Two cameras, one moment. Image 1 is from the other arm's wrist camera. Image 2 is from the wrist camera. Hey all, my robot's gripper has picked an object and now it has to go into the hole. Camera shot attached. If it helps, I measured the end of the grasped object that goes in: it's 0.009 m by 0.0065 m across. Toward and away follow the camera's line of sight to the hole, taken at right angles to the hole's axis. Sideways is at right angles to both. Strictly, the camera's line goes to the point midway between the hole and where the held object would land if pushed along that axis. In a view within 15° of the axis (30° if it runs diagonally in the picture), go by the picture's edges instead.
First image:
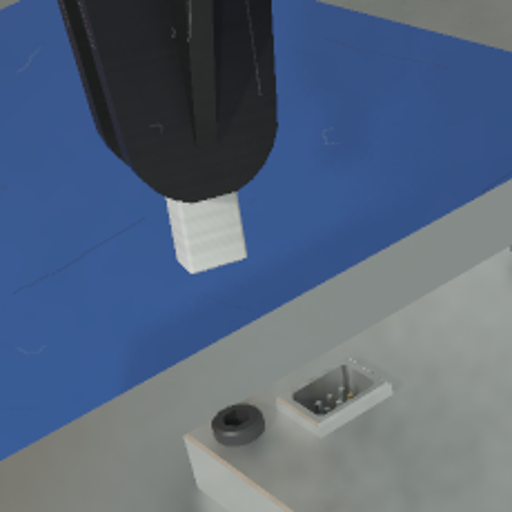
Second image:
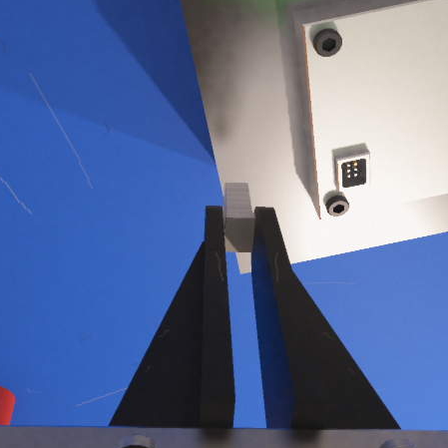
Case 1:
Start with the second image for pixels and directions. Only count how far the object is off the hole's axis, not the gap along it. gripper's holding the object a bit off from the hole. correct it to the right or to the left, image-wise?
to the right
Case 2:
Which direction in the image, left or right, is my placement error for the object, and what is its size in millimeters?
Left, 33 mm
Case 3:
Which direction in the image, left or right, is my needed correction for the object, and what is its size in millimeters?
Right, 33 mm
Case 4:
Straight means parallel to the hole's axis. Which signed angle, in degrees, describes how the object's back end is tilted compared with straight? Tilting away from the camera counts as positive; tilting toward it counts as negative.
-7°
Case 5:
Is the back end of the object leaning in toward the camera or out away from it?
toward
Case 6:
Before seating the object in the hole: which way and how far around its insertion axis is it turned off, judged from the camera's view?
clockwise 13°
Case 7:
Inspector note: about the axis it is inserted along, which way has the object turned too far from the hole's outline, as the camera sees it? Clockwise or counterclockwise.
clockwise
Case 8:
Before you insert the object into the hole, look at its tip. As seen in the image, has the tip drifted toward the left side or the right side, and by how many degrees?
The right side, 3 degrees
